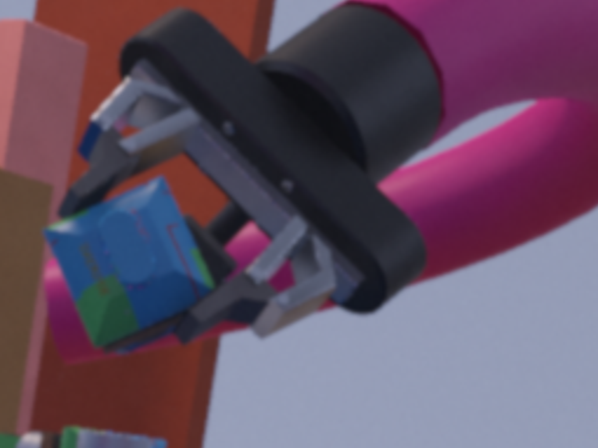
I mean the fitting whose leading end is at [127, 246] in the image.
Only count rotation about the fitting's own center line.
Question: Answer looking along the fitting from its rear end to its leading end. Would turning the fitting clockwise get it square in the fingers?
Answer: yes
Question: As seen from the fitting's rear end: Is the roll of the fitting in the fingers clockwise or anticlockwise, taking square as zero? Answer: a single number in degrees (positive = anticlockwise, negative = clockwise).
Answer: 19.3
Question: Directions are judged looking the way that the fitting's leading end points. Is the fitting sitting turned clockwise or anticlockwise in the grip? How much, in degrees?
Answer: 19.3 degrees anticlockwise
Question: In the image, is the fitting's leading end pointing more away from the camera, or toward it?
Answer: toward
